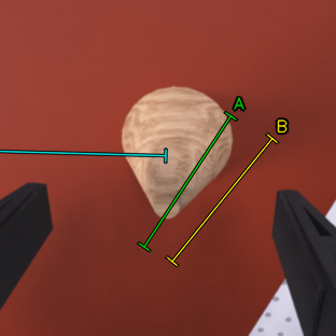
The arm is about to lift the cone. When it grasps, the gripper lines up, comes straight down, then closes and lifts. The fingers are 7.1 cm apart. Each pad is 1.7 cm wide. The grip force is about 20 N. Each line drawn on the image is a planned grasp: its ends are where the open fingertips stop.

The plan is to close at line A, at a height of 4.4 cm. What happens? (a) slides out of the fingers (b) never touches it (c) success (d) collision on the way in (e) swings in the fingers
c
